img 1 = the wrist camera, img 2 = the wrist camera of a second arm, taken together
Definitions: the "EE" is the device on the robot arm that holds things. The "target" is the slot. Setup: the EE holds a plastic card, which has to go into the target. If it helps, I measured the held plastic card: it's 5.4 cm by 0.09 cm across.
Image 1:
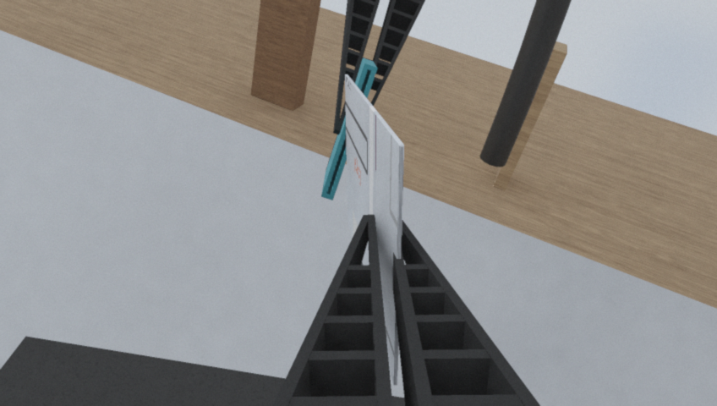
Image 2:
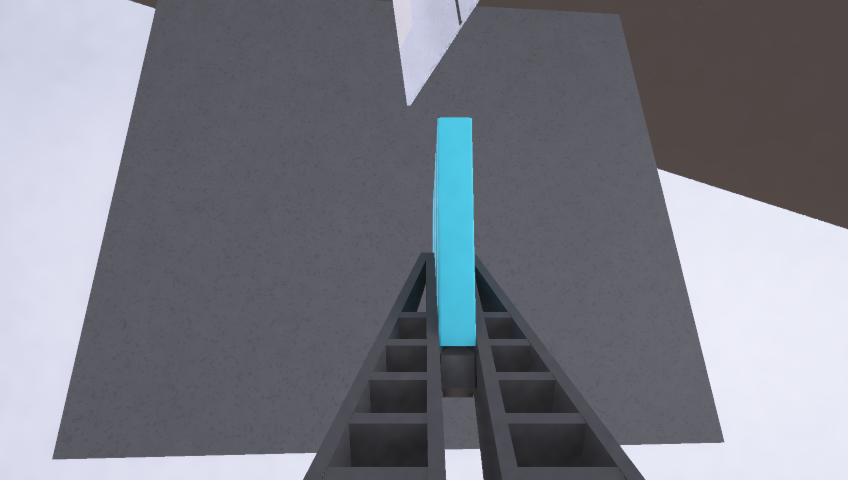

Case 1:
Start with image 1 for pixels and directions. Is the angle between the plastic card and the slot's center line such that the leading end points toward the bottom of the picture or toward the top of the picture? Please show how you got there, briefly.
Leading end at (347, 152)
50 mm back along its center line: (369, 206)
If it were straight, that would be at (346, 198)
The difference has a component of 9.0 px toward the bottom of the picture
At about 3.6 px/mm, that's 9.0 / 3.6 = 2.5 mm
Its tail end leans asin(2.5 / 50) = 3° that way, so its leading end points toward the top of the picture
So: Up

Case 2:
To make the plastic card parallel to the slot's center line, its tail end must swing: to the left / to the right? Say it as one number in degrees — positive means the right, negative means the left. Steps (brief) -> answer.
Leading end at (347, 152)
50 mm back along its center line: (369, 206)
If it were straight, that would be at (346, 198)
The difference has a component of 23.4 px to the right
At about 3.82 px/mm, that's 23.4 / 3.82 = 6.1 mm
Its tail end leans asin(6.1 / 50) = 7° that way, so its leading end points to the left
So: -7

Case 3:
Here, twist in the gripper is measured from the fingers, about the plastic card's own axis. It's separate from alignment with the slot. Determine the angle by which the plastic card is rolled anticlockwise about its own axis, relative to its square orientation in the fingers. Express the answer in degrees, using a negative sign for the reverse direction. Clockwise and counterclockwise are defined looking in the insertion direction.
0

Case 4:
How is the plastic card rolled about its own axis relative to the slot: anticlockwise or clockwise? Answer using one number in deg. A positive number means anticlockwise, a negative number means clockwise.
+19

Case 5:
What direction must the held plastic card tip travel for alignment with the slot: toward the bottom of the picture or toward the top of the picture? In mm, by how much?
Down, 0.2 mm
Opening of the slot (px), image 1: (348, 135)
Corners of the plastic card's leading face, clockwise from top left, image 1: (344, 78), (347, 78), (350, 217), (347, 217)
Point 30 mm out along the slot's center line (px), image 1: (347, 152)
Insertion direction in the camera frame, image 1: [-0.01, -0.34, 0.94]
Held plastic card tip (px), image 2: (446, 48)
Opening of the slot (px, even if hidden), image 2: (447, 177)
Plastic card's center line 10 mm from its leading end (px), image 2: (440, 8)
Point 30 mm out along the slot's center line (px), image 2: (446, 46)
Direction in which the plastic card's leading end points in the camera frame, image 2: [0.13, 0.97, -0.22]
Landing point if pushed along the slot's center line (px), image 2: (447, 177)
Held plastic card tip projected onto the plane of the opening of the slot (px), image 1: (348, 134)

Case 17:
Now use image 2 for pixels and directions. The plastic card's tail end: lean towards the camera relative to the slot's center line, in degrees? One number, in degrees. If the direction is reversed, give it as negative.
0

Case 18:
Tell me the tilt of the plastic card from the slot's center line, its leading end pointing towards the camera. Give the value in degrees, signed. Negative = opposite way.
0
